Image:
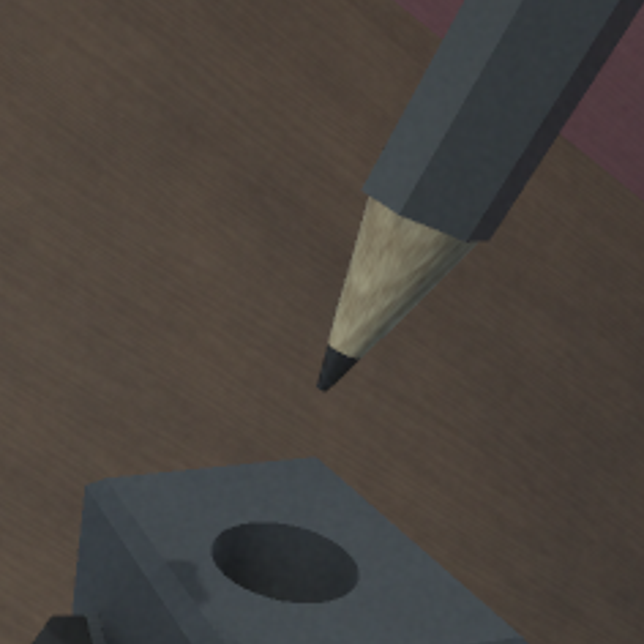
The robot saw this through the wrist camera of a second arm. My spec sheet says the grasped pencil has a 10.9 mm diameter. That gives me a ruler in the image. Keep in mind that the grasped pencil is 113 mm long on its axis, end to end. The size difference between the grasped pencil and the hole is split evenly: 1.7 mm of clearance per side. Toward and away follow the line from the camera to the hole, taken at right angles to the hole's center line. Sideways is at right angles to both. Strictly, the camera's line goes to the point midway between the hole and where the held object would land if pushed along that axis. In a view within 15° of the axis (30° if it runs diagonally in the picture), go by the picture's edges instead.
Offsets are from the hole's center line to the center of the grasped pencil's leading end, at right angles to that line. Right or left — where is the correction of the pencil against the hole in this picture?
Right

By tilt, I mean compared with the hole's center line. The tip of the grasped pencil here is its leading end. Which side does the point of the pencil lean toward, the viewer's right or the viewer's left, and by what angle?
The viewer's left, 15.6°

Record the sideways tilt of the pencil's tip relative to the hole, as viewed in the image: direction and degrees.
Left, 15.6°

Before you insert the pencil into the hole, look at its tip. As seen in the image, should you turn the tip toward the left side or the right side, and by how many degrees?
The right side, 15.6 degrees

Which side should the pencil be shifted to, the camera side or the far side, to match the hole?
The camera side, 2.6 mm.

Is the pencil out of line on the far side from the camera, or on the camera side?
On the far side from the camera, 2.6 mm.

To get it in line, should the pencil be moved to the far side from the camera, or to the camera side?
To the camera side, 2.6 mm.
